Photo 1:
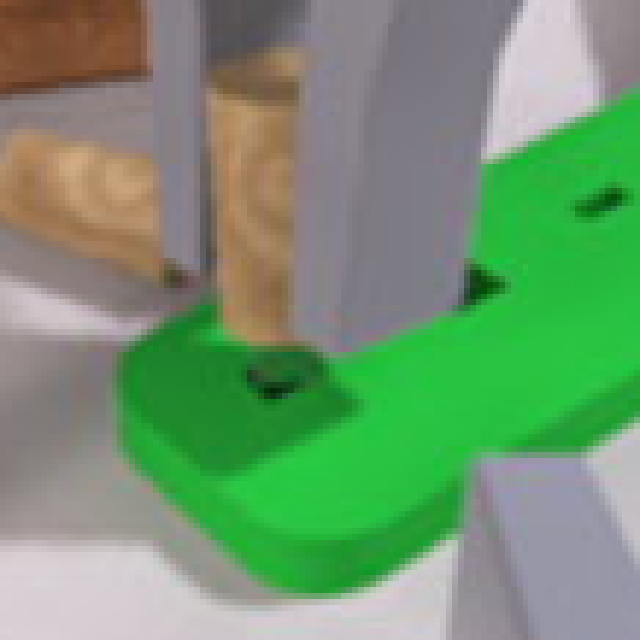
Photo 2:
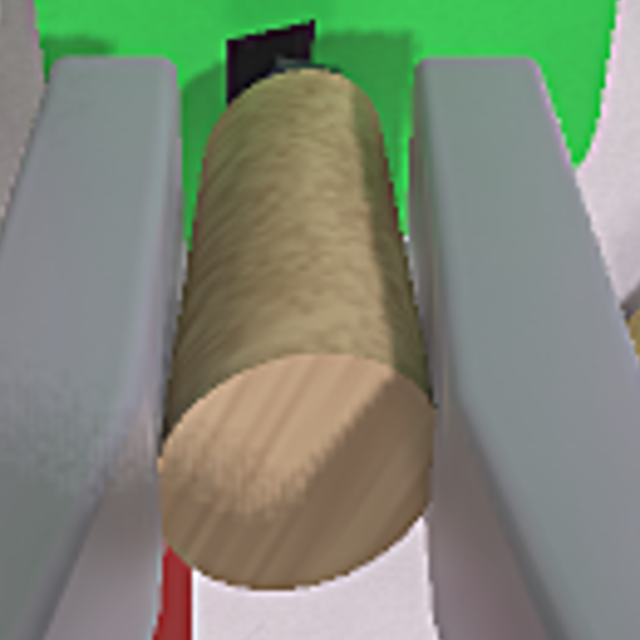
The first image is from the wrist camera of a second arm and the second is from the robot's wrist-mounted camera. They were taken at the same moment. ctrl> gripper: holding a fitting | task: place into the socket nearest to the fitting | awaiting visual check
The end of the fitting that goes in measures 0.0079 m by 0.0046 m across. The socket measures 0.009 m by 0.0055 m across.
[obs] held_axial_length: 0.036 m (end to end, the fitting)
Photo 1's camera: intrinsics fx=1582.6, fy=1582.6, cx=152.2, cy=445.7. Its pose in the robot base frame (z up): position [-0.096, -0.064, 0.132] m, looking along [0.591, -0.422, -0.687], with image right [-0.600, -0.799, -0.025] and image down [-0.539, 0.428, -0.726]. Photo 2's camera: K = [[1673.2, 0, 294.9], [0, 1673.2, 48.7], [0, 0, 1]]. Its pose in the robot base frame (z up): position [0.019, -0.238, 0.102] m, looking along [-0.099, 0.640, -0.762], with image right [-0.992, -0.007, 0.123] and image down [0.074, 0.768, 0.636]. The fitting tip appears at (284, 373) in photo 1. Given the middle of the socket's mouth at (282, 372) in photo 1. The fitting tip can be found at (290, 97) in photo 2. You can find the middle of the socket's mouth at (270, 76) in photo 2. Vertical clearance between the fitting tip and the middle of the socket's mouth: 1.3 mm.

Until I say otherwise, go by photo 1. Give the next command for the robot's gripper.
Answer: Swing the fitting's tail end 9° toward the viewer, pivoting on its tip. Twist it 23° anticlockwise, as seen from its tail end. Move the fitting 1.7 mm away from the viewer. Then push it straight in.
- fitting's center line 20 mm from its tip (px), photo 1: (291, 217)
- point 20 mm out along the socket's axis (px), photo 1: (288, 233)
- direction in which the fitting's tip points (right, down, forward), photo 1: [0.01, 0.82, 0.57]
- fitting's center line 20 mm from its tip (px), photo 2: (293, 281)
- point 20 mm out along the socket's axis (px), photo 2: (305, 280)
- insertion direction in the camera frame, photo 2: [-0.12, -0.64, 0.76]
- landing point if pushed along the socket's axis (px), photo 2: (288, 85)
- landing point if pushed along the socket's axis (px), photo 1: (284, 381)
